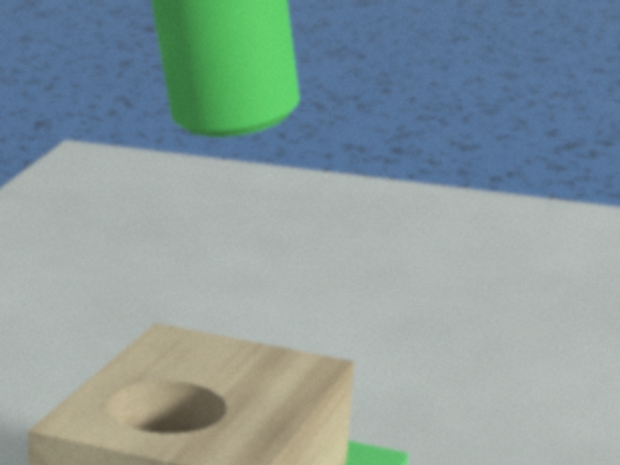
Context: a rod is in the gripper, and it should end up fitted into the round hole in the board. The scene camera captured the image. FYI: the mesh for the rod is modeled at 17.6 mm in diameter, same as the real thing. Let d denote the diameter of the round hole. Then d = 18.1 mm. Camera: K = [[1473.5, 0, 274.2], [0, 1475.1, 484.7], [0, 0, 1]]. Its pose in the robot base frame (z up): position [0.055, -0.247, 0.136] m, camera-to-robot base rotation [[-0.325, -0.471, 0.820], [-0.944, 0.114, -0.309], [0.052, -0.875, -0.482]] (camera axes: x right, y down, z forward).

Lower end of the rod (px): [236, 117]
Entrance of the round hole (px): [166, 406]
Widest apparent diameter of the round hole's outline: 120 px
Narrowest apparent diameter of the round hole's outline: 53 px
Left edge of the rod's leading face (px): [184, 124]
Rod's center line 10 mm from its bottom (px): [225, 44]
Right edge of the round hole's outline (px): [226, 408]
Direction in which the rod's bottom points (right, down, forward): [0.13, 0.83, 0.54]
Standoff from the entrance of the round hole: 44.0 mm
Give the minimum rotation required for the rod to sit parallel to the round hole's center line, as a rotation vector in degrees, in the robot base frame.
[11, 1, 0]
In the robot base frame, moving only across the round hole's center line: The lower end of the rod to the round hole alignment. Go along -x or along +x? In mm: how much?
+x, 2.1 mm
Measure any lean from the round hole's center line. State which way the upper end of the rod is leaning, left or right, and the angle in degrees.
Left, 11 degrees
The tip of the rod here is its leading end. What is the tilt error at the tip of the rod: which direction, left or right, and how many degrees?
Right, 11°
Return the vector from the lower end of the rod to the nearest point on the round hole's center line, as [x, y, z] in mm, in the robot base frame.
[2.1, 8.5, 0.0]
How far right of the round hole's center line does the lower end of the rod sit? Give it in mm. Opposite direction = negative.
8.8
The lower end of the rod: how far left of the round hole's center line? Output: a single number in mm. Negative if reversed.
-8.8
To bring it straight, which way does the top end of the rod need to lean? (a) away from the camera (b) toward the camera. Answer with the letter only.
a
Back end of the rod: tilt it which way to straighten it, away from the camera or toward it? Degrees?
Away from the camera, 4°
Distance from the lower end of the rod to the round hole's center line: 8.8 mm
